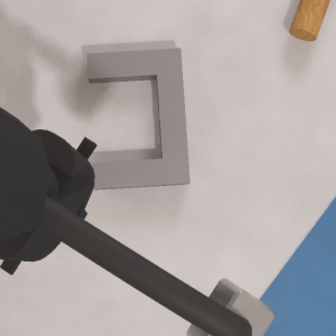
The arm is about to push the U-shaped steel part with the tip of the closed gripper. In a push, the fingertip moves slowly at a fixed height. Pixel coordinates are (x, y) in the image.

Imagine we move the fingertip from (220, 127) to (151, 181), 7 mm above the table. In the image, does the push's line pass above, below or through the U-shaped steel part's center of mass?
Below it

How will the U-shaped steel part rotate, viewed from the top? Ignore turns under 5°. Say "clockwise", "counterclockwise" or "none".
clockwise
